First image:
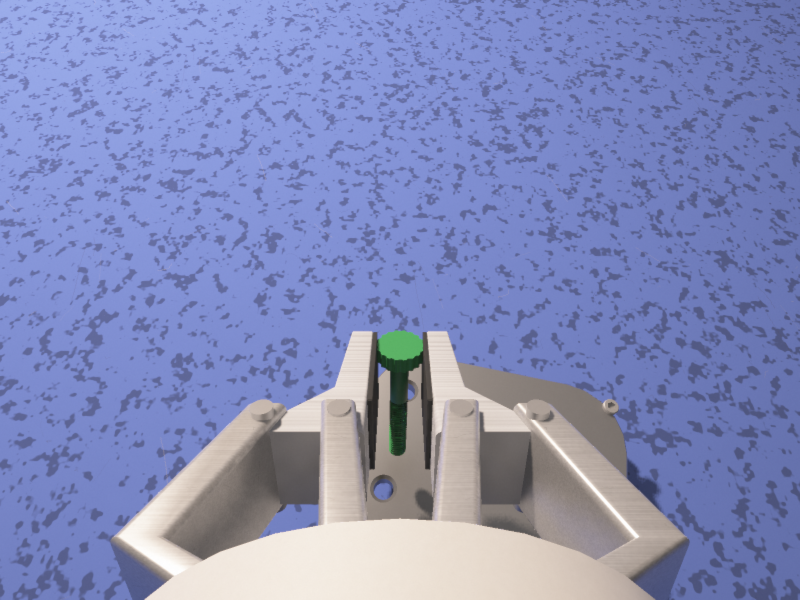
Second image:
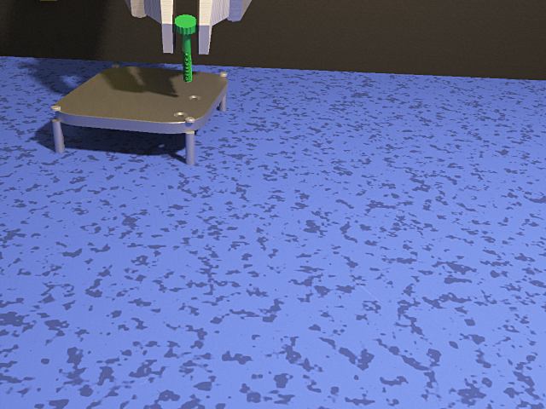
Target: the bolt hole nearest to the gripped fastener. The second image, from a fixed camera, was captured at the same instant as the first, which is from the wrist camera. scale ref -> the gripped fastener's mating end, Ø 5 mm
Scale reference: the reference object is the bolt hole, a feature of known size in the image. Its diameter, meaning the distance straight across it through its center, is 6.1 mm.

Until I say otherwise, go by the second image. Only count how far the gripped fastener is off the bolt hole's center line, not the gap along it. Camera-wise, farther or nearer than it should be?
Nearer
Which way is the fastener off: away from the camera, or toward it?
toward
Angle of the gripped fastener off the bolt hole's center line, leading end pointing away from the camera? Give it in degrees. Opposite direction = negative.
24
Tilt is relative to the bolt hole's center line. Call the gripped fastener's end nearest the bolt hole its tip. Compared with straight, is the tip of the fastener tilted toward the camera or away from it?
The tip is tilted 24° away from the camera.
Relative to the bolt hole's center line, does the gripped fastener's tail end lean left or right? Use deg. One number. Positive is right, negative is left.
-1
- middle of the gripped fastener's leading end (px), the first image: [397, 449]
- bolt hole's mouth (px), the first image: [383, 488]
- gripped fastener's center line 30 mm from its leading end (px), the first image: [399, 371]
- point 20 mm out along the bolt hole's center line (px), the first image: [382, 471]
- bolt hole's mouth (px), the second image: [195, 97]
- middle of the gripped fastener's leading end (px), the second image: [187, 79]
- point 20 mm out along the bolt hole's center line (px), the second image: [195, 64]
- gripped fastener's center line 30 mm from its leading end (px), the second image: [186, 35]
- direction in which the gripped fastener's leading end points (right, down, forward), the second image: [-0.07, 0.63, 0.77]
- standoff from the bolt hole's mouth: 13.0 mm
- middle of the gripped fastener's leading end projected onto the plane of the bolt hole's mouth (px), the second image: [187, 101]
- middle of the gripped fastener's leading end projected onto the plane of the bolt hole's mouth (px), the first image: [397, 462]
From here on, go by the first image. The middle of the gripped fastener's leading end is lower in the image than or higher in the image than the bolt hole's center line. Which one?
higher
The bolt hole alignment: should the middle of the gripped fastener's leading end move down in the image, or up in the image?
down
